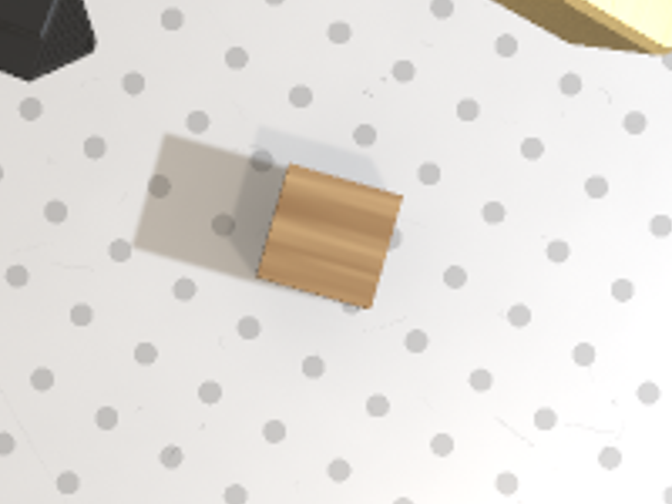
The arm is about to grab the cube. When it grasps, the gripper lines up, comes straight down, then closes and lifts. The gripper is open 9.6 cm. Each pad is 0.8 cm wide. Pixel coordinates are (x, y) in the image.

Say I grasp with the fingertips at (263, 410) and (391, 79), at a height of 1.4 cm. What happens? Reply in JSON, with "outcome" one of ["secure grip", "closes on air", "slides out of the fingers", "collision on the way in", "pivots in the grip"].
{"outcome": "secure grip"}
